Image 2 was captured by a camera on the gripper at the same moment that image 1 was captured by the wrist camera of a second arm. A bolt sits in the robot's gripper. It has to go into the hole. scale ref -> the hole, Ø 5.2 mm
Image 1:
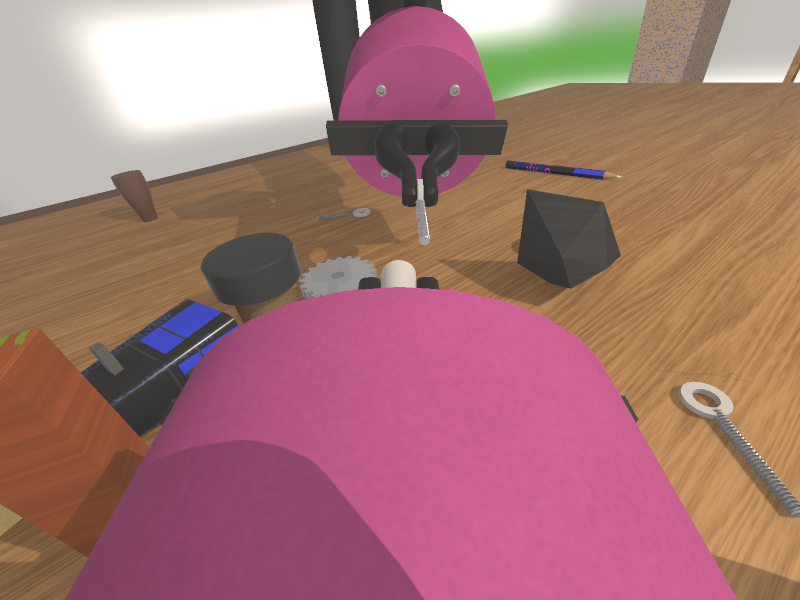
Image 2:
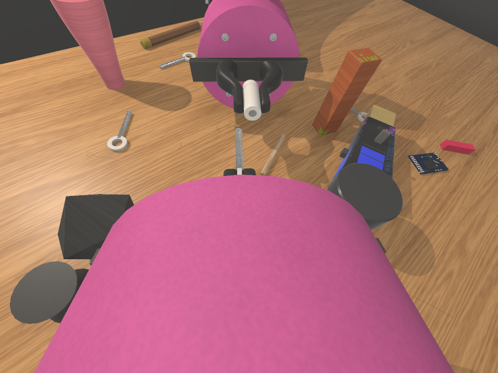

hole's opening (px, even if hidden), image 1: [398, 274]
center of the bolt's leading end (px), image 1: [424, 241]
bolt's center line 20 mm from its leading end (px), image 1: [421, 215]
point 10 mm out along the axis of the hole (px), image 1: [398, 257]
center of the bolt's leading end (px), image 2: [238, 130]
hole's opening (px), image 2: [252, 113]
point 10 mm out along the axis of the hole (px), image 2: [253, 124]
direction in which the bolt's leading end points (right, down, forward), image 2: [-0.05, -0.83, 0.56]
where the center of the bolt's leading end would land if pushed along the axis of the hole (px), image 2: [237, 111]
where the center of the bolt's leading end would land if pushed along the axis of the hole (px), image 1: [428, 269]
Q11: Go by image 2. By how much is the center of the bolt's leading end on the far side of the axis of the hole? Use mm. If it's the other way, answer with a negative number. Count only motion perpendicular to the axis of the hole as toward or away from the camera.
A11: -2.4
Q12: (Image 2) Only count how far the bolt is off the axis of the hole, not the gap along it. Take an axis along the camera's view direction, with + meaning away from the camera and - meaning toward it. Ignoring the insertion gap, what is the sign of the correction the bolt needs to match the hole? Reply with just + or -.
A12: +
